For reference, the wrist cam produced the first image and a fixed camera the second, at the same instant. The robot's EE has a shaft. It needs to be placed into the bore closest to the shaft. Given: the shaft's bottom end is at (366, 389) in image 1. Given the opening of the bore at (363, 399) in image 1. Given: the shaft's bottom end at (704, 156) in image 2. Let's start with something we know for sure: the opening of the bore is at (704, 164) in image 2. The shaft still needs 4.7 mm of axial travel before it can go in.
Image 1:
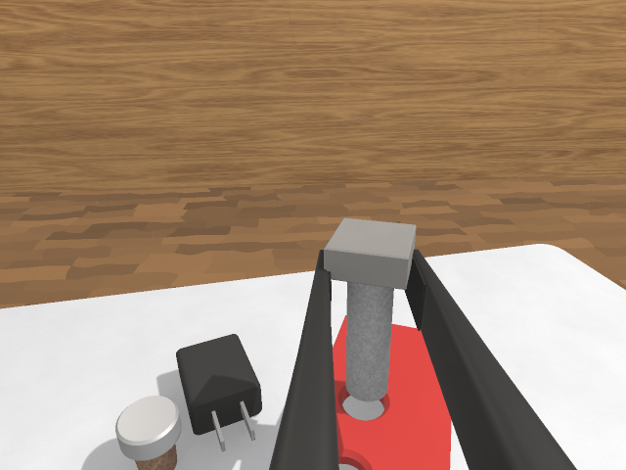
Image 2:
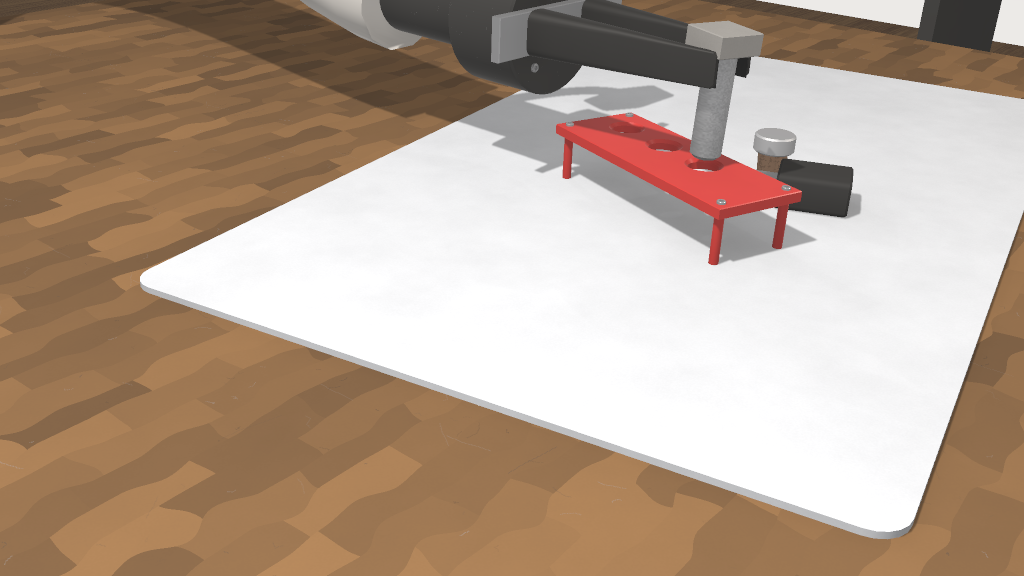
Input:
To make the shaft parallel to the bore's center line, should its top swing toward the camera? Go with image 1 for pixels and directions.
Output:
yes
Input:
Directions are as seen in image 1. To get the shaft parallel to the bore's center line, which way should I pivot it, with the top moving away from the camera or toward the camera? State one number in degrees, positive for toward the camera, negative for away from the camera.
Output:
2
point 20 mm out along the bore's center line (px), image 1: (366, 360)
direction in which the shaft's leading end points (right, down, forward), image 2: [-0.07, 0.89, 0.46]
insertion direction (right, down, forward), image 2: [-0.04, 0.89, 0.45]
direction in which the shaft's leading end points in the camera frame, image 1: [0.02, 0.92, 0.40]
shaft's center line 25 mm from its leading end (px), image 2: (712, 109)
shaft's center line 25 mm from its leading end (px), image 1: (368, 337)
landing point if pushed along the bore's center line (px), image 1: (366, 398)
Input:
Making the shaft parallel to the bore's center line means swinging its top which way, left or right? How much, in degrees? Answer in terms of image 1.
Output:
1 degree right
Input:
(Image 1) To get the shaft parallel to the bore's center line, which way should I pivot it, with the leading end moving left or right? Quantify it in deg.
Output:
1 degree left
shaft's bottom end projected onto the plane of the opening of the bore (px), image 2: (703, 165)
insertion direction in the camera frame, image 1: [0.01, 0.90, 0.43]
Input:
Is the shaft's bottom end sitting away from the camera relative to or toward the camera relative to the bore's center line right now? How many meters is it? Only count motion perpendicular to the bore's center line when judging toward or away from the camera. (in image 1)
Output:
0.0005 m away
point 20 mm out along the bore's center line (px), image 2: (708, 127)
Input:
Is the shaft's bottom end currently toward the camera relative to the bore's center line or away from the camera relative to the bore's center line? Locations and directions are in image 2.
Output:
toward
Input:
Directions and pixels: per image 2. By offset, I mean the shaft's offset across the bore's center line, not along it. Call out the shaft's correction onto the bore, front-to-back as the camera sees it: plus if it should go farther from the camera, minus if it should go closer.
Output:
+1.0 mm
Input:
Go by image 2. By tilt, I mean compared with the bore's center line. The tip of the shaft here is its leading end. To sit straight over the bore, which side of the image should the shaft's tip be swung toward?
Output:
Right
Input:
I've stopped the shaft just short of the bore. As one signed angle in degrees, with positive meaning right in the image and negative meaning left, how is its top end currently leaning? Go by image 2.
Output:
2°
